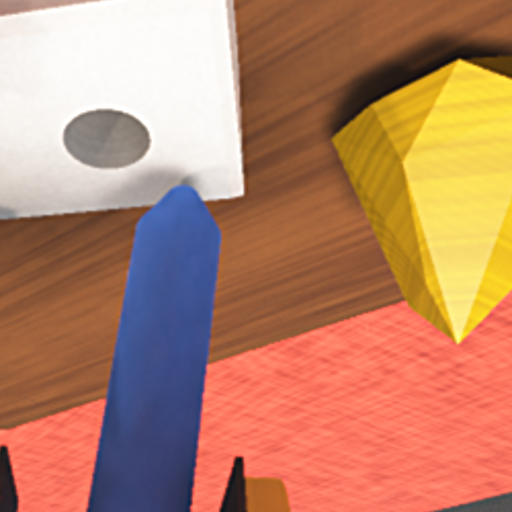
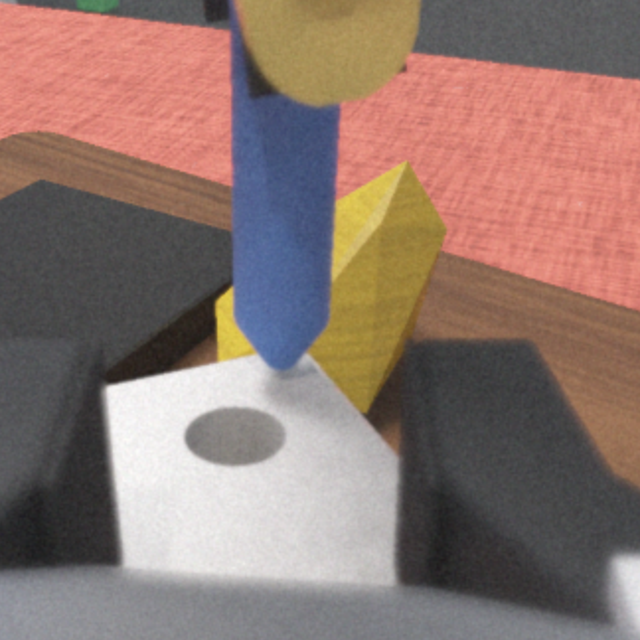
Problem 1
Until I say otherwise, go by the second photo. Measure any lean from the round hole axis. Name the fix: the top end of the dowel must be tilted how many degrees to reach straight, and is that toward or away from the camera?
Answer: 7 degrees away from the camera
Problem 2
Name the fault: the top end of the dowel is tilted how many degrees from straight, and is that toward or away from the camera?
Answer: 7 degrees toward the camera
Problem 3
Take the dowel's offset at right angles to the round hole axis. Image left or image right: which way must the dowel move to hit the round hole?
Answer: Image left
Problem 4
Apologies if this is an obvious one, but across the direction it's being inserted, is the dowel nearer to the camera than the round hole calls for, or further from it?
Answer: further
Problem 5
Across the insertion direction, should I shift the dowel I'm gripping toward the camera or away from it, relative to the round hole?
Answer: I should shift it toward the camera.
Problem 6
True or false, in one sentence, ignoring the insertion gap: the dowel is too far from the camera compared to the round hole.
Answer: True, it is too far from the camera.
